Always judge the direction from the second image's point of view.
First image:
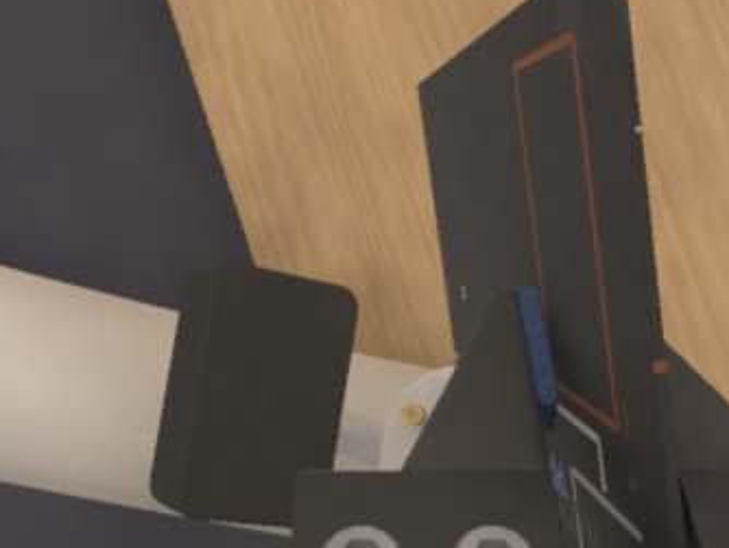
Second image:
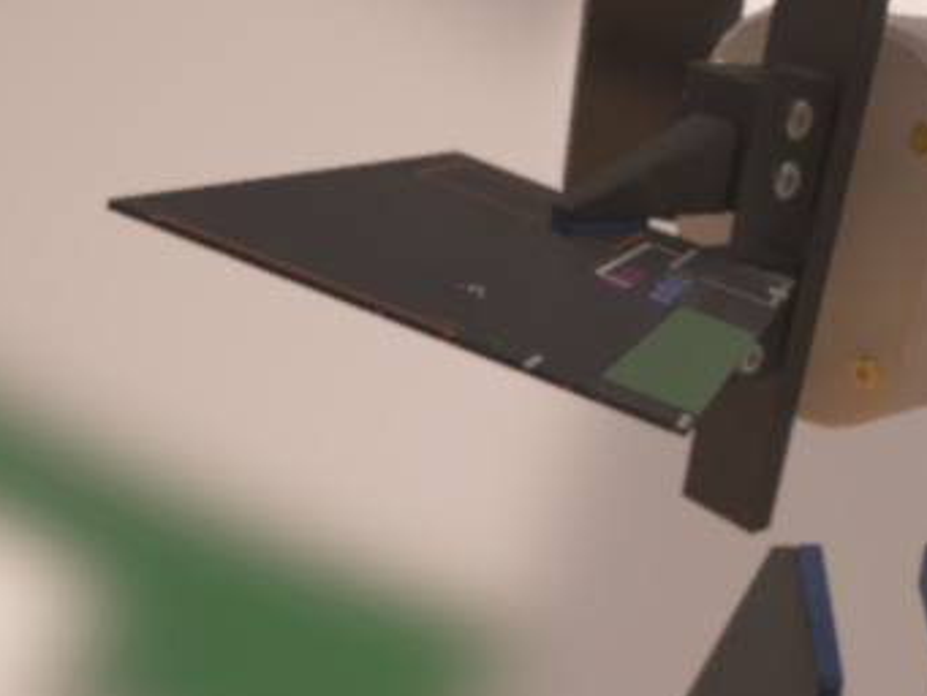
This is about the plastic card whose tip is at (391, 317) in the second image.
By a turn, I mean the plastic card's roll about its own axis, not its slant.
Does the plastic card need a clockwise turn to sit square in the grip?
no

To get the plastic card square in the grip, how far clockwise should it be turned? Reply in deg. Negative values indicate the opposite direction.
-8.5
